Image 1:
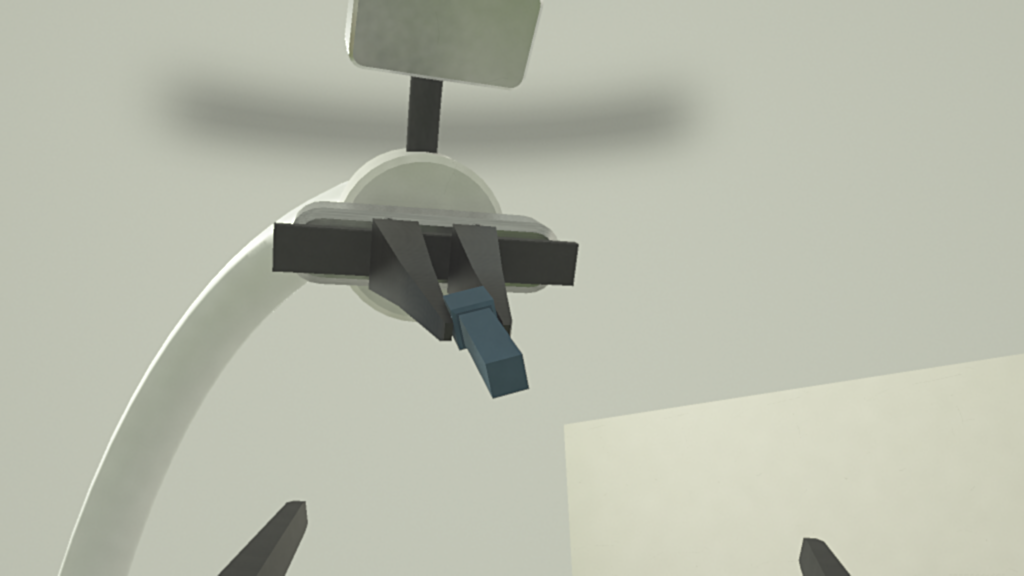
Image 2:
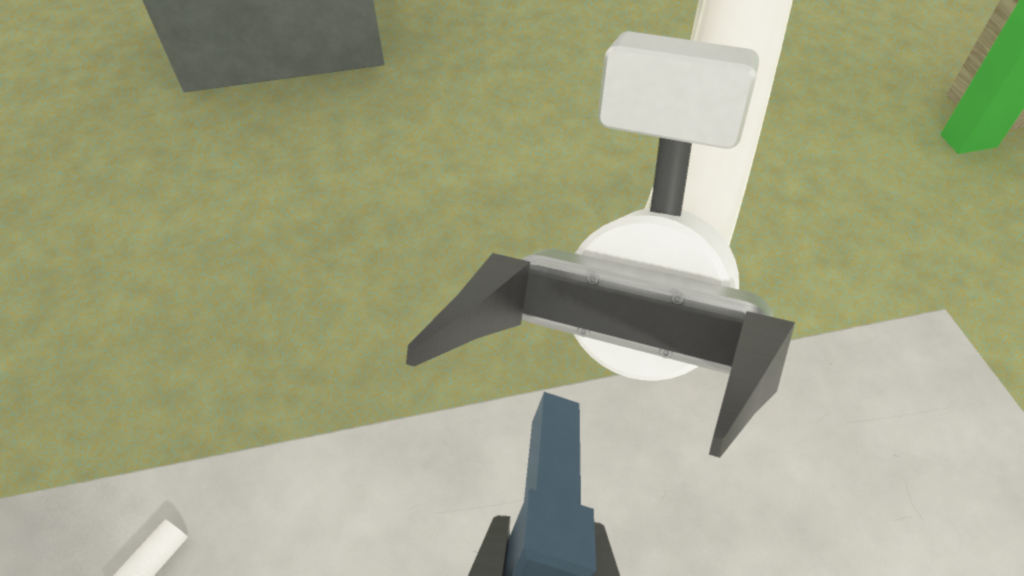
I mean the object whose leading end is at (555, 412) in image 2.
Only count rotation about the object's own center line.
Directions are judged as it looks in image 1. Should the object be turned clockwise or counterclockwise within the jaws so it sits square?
clockwise

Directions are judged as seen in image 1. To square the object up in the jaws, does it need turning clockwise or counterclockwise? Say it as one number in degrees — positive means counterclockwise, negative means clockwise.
-17

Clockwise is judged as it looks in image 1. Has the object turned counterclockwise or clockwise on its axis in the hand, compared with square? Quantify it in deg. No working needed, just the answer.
counterclockwise, 17°

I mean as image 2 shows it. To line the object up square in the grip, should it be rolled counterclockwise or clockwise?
counterclockwise
